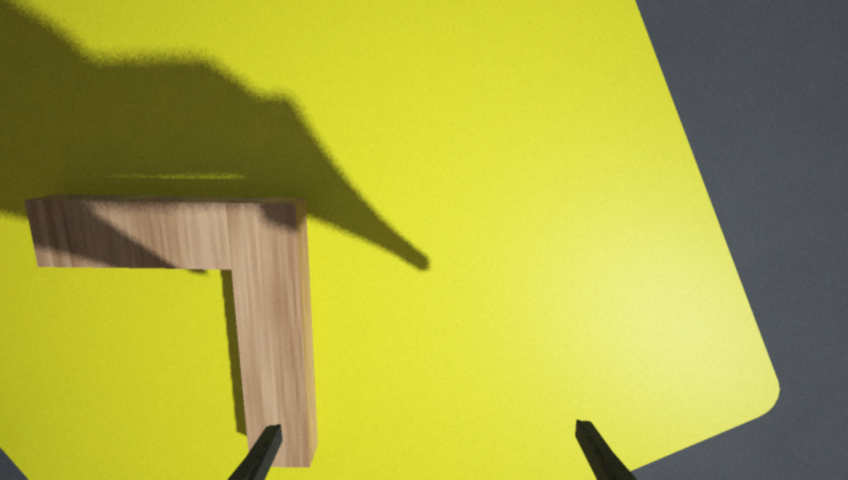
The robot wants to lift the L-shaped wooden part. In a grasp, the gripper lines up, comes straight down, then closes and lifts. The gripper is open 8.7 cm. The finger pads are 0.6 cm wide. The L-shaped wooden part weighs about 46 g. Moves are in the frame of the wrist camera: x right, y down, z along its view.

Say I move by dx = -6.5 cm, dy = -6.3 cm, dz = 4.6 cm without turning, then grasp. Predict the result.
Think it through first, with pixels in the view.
Open fingertips: [156, 224] and [372, 220]
Their height above the table: 0.5 cm
Way in: a finger hits the L-shaped wooden part at [141, 236].
Answer: A finger hits the L-shaped wooden part on the way in.
